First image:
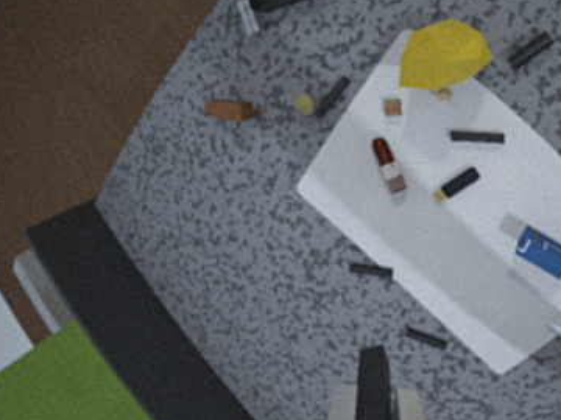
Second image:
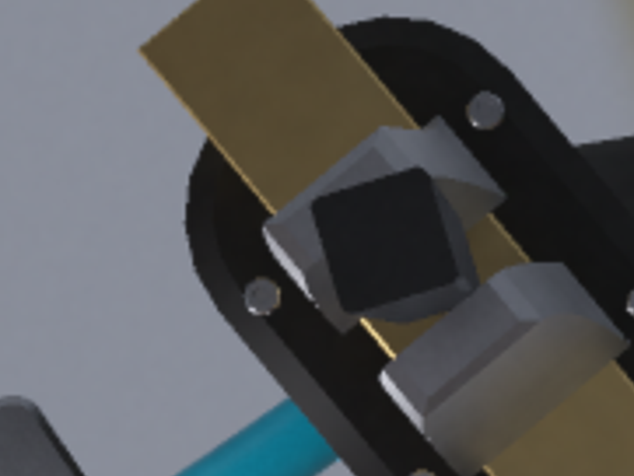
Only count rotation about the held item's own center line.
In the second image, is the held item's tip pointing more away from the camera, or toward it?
toward

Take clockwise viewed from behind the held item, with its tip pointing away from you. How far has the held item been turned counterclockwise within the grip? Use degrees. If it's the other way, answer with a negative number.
23

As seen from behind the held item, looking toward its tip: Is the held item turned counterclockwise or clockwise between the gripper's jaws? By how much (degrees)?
23° counterclockwise
